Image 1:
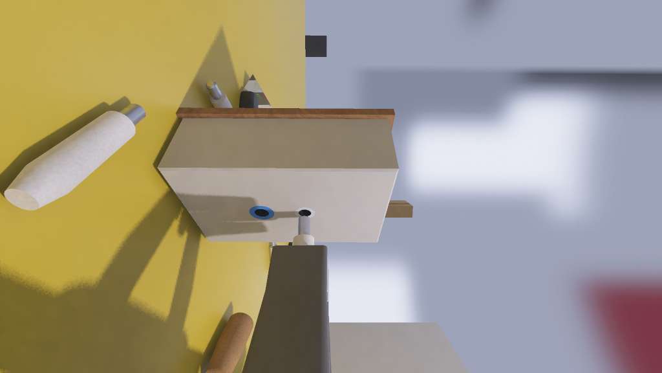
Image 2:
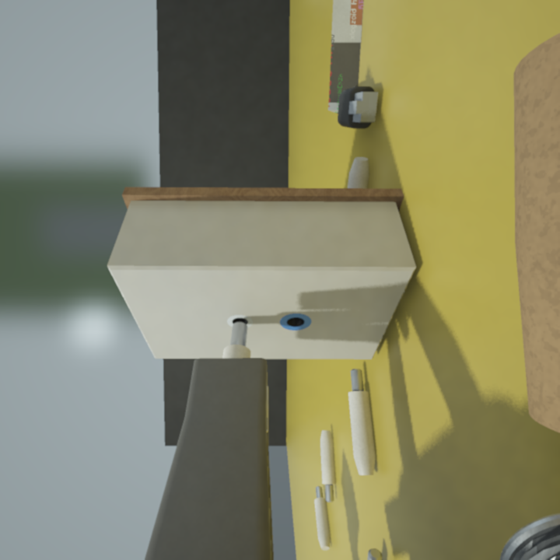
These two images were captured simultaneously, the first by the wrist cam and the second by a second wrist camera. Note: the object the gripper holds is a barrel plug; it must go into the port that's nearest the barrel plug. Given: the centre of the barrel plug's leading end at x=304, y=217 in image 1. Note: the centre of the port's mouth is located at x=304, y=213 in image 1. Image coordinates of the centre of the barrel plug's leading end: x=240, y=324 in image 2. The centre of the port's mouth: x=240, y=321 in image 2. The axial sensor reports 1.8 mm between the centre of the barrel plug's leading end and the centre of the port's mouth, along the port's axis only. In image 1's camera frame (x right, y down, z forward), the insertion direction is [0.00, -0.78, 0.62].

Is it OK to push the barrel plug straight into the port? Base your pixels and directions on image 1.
No. Tilt the barrel plug's back end 2° to the left, pivoting on its tip. Move the barrel plug 1 mm nearer to the camera. Then slide it straight in.
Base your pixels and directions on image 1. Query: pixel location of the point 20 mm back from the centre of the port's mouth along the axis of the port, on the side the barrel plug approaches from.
x=302, y=252
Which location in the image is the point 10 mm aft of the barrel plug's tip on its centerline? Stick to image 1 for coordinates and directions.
x=303, y=236
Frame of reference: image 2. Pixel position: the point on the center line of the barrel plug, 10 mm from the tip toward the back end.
x=237, y=349
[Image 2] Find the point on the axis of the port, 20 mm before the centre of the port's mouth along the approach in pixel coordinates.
x=236, y=373
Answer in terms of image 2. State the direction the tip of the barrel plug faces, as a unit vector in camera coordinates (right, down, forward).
[0.04, -0.76, 0.65]
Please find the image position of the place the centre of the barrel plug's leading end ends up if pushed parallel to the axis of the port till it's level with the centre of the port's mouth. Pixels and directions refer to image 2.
x=240, y=320
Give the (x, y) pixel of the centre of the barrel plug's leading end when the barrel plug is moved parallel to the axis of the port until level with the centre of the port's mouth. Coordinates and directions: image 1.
x=304, y=214
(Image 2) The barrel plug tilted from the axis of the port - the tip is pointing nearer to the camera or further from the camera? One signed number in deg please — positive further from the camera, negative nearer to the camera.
+2
